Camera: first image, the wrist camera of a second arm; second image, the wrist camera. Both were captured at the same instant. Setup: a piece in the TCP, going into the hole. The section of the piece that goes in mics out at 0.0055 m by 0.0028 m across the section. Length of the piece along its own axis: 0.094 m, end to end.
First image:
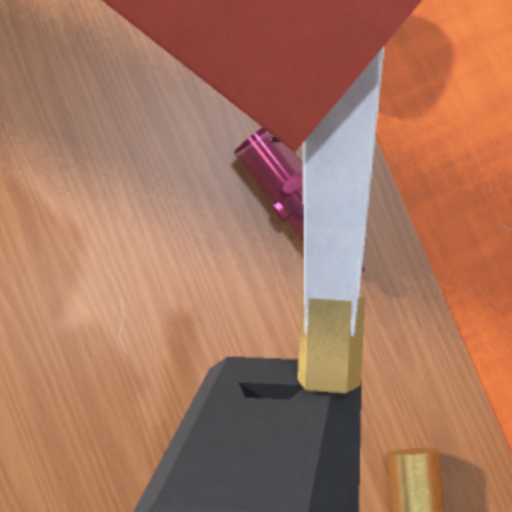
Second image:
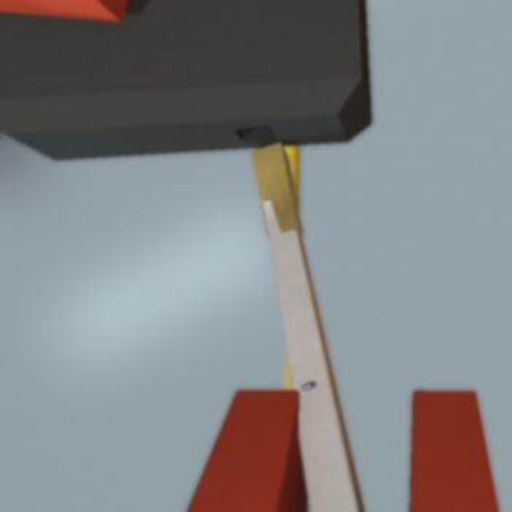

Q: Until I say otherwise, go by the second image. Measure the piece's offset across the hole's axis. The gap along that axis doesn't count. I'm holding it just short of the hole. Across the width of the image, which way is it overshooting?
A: To the right.
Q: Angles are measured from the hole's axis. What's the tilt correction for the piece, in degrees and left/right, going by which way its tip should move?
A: 9° right
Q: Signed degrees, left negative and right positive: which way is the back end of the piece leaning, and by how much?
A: +9°
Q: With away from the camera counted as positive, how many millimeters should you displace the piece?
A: -5 mm
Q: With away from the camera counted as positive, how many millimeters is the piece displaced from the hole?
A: 5 mm
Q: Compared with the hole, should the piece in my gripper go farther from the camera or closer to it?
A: It should go closer to the camera.
